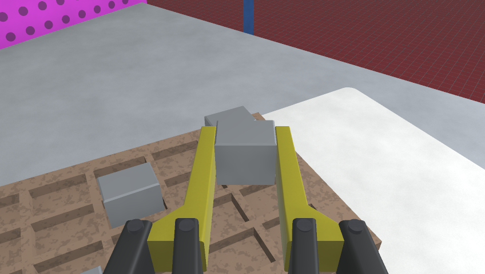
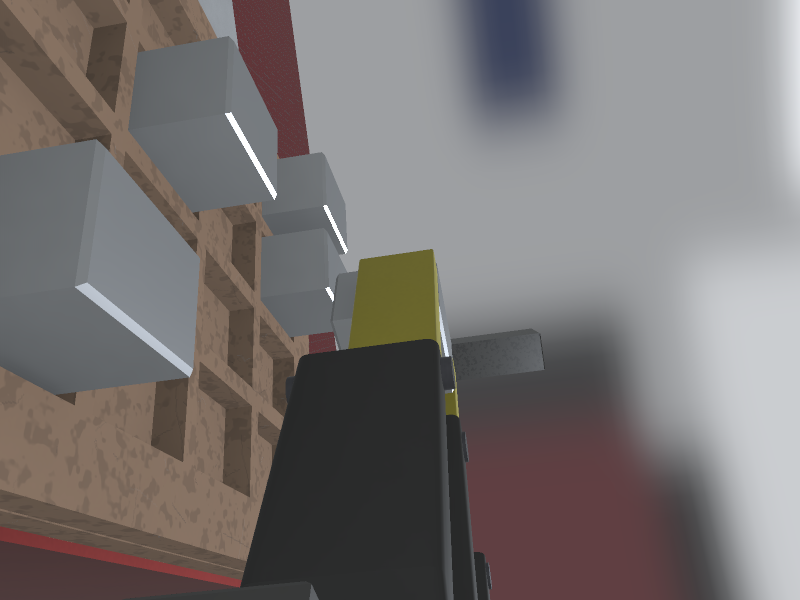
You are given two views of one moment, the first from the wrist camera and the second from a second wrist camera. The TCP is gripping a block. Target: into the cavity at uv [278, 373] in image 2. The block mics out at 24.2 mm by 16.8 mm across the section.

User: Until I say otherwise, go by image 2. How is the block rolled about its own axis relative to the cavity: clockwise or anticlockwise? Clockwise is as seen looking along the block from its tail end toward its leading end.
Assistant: Clockwise

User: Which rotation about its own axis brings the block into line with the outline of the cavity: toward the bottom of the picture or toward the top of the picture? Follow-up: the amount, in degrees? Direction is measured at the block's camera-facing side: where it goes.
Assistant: Down, 27°

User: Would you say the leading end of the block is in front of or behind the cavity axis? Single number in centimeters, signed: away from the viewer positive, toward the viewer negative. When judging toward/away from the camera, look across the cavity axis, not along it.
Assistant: -1.32

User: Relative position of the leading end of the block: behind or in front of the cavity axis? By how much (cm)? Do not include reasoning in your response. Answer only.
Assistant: In front, 1.32 cm
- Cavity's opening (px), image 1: (272, 193)
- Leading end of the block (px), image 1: (245, 172)
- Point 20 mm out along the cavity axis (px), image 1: (274, 162)
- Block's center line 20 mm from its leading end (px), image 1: (245, 136)
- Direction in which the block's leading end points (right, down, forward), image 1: [0.00, 0.80, 0.60]
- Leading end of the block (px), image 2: (345, 339)
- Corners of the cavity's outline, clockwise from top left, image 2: (260, 315), (294, 356), (294, 427), (258, 393)
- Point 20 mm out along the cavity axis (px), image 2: (358, 363)
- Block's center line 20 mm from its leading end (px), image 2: (434, 327)
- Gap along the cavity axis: 2.02 cm
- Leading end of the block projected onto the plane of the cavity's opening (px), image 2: (257, 351)
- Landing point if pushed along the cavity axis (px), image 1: (245, 203)
